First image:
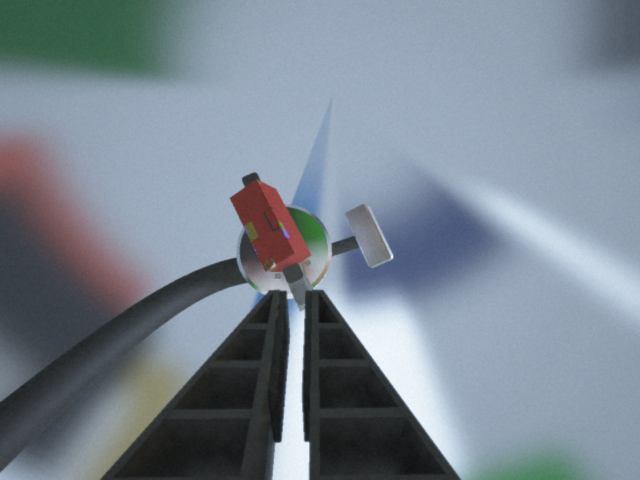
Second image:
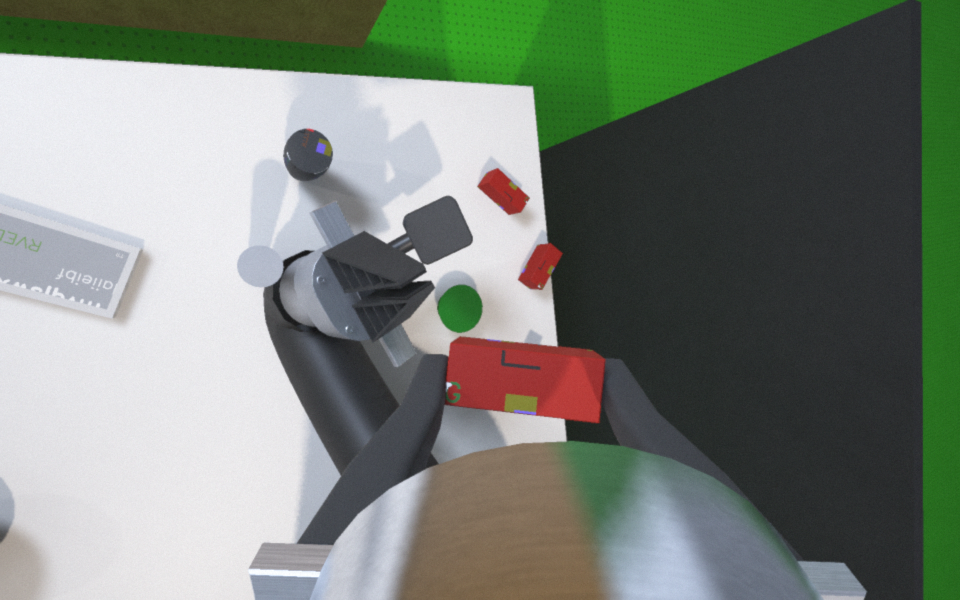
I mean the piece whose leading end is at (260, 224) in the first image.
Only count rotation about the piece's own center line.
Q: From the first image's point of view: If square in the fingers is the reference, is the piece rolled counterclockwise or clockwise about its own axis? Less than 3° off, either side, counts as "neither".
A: Counterclockwise
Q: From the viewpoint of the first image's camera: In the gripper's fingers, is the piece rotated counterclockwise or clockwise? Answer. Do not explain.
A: Counterclockwise
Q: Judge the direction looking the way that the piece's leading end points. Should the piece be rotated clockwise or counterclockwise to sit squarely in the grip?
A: Counterclockwise
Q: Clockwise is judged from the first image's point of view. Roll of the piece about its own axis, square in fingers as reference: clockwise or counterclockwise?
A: Counterclockwise
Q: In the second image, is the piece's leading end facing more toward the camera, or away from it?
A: Away
